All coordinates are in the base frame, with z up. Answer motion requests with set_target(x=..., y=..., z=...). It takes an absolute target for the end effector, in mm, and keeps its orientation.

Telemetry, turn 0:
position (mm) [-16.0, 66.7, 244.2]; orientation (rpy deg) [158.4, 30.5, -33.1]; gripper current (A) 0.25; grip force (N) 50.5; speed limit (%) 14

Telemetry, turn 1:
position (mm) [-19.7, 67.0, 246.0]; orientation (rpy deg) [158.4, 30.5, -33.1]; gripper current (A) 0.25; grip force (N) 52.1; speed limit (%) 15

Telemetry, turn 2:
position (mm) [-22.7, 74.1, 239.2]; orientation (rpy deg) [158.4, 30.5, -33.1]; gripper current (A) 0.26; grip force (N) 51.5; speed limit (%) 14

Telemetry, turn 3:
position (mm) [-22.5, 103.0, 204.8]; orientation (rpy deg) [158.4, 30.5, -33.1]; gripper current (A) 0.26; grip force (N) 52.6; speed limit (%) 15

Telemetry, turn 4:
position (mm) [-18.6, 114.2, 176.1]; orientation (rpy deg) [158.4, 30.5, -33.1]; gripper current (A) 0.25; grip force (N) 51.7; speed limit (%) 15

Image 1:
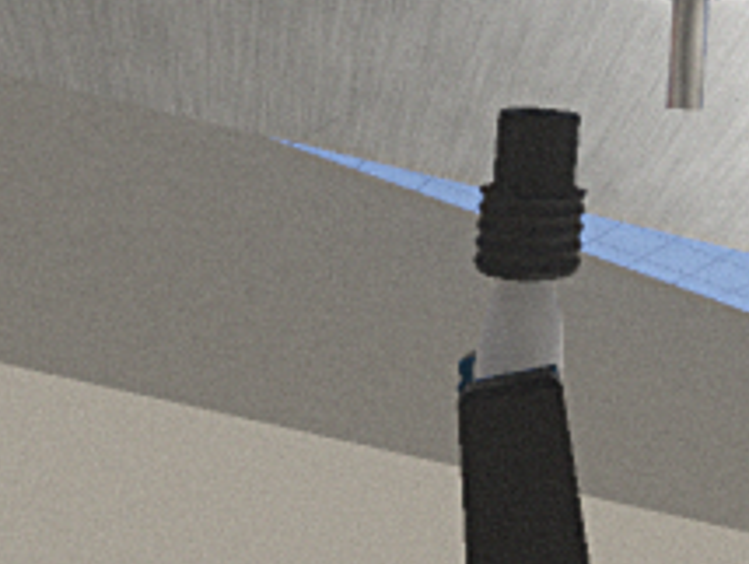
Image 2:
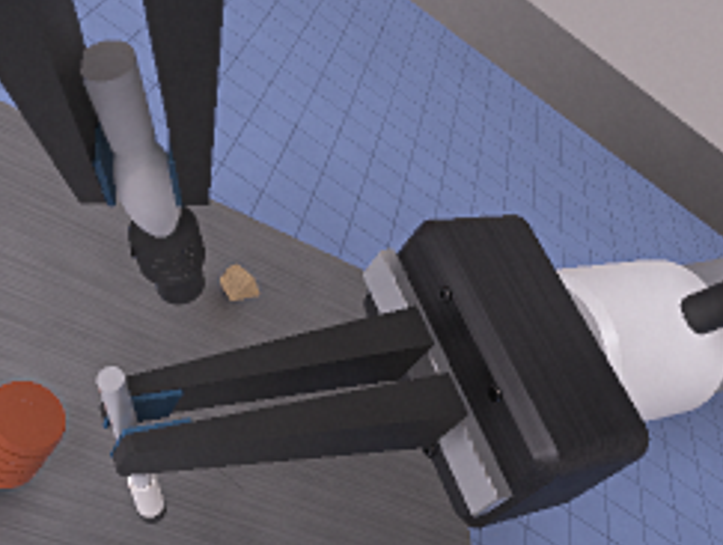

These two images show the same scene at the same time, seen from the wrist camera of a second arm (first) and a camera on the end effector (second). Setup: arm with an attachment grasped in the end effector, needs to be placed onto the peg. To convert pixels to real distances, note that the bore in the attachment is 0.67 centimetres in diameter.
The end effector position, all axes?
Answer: [-18.6, 114.2, 176.1]
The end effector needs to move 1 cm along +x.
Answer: set_target(x=-8.6, y=114.2, z=176.1)
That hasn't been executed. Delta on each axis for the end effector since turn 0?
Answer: [-2.6, 47.5, -68.1]
